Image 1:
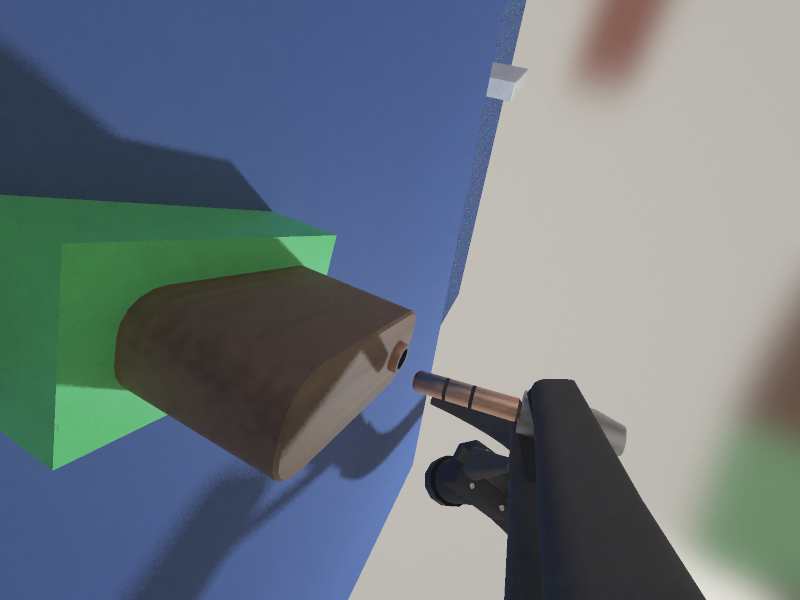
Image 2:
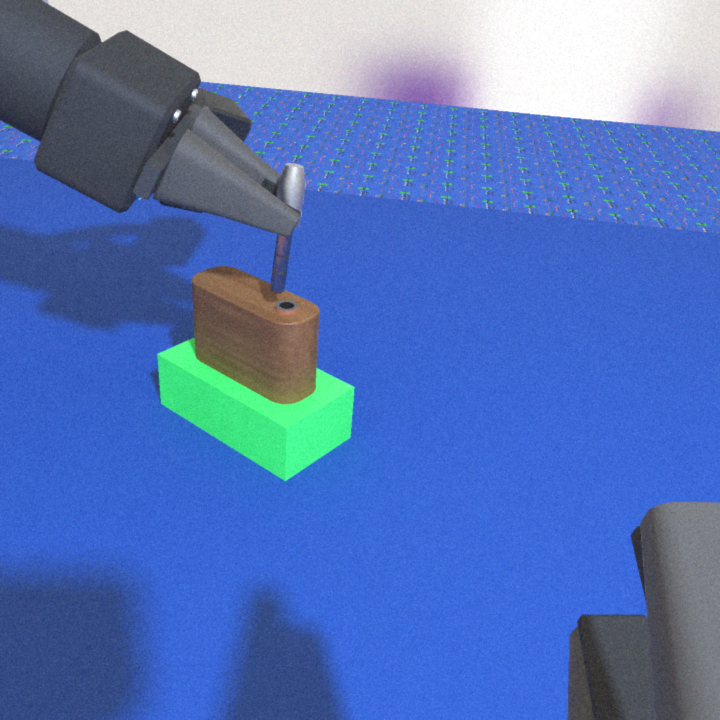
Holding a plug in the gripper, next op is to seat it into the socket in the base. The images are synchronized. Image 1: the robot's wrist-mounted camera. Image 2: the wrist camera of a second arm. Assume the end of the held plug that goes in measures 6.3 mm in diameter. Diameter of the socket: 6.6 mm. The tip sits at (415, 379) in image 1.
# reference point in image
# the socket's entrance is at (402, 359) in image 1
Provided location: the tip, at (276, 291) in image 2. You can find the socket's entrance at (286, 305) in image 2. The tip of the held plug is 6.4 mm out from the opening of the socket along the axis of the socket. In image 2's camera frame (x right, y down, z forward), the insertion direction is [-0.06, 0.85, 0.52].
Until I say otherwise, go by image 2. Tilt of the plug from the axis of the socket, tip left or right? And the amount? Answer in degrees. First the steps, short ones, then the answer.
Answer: Tip at (276, 291)
50 mm back along its center line: (292, 176)
If it were straight, that would be at (278, 178)
The difference has a component of 14.3 px right
At about 2.5 px/mm, that's 14.3 / 2.5 = 5.7 mm
Its tail end leans asin(5.7 / 50) = 7° that way, so its tip points left
Answer: left, 7°

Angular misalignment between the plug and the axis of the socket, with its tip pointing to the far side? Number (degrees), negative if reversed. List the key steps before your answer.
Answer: If it were straight, the plug would be seen about 64° from end-on
It's seen about 70° from end-on
Its tail end leans 70 - 64 = 6° to the far side, so its tip points to the near side
Answer: -6
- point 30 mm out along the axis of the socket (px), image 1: (497, 402)
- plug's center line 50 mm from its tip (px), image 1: (601, 434)
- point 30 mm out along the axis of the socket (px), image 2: (288, 241)
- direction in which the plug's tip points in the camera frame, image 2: [-0.17, 0.89, 0.42]
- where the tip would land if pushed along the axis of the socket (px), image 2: (276, 304)
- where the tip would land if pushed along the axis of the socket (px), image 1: (395, 370)

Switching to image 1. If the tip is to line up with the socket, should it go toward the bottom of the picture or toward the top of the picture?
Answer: up

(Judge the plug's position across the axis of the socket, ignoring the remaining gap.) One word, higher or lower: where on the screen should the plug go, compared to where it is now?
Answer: higher

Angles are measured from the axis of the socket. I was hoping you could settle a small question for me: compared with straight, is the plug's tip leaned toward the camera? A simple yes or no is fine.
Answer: No

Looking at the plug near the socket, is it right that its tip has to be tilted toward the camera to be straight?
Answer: Yes
